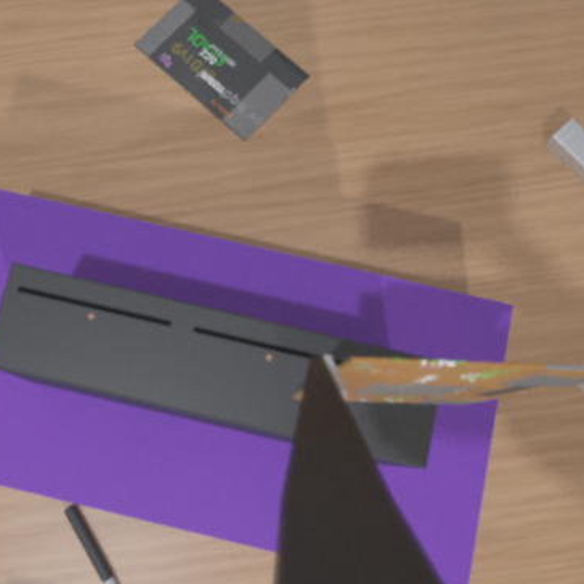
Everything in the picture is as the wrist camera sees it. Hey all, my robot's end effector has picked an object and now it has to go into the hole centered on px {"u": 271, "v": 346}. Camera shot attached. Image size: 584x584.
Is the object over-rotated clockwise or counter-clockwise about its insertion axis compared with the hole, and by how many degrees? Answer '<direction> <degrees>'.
counter-clockwise 11
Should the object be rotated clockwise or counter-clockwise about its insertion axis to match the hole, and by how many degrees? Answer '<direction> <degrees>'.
clockwise 11
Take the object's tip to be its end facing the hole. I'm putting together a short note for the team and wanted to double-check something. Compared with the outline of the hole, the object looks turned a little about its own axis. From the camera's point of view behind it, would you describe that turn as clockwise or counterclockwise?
Counterclockwise
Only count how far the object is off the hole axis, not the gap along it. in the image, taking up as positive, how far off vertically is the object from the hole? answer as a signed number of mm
-19.4 mm
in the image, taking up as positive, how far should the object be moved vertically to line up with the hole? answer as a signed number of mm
+19.4 mm
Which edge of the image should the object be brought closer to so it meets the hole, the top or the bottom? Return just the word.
top
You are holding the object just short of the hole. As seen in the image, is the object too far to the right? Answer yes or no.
Yes
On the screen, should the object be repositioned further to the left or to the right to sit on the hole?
It should be repositioned further to the left.
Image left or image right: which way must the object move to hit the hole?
Image left
